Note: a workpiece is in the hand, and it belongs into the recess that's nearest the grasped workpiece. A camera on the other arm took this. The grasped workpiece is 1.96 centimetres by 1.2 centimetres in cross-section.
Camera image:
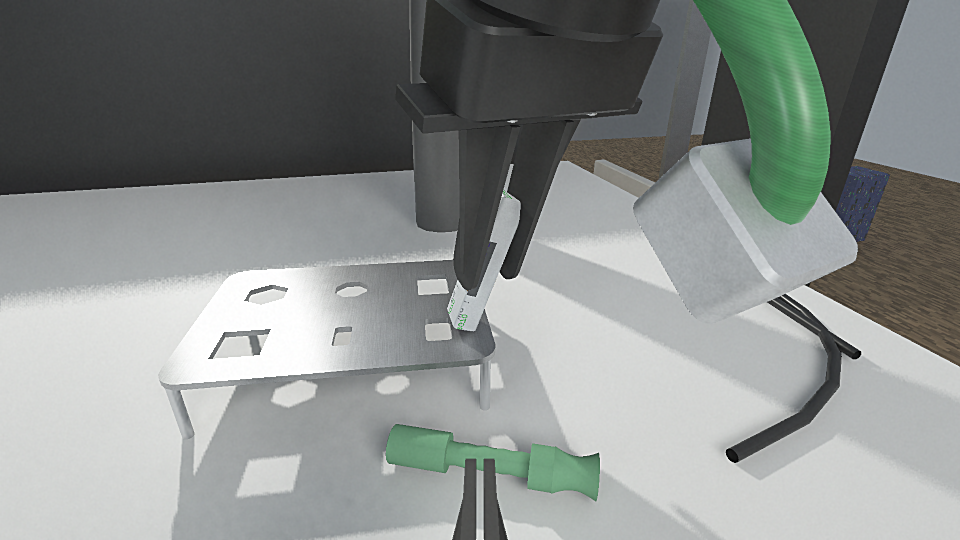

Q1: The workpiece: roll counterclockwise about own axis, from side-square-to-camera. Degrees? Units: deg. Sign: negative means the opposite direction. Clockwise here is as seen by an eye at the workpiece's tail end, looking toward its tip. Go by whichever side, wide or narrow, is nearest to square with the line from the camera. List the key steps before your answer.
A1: Across its tip, its midline runs from [450, 318] to [470, 321]
Square to the camera, that would run from [450, 316] to [470, 324]
So it's rolled about 23° counterclockwise
=> 23

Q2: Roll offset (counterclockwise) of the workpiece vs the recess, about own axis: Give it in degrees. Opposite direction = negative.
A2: 6

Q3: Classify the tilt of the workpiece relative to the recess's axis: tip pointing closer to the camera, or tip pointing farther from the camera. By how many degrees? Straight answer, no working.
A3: 2° closer

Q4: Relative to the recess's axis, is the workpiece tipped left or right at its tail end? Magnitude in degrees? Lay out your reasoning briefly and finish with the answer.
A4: Tip at [460, 320]
50 mm back along its center line: [494, 231]
If it were straight, that would be at [459, 227]
The difference has a component of 35.7 px right
At about 2.15 px/mm, that's 35.7 / 2.15 = 16.6 mm
Its tail end leans asin(16.6 / 50) = 19° that way, so its tip points left
=> 19° right

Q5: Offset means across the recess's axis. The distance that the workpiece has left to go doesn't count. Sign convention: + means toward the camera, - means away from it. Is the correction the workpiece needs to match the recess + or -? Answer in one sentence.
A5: The correction is +.

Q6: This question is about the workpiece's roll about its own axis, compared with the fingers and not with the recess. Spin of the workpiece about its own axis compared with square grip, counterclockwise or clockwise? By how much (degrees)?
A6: 17° clockwise
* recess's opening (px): [438, 328]
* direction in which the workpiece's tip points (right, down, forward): [-0.34, 0.87, 0.36]
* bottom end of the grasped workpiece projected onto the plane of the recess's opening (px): [460, 323]
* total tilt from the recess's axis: 19°
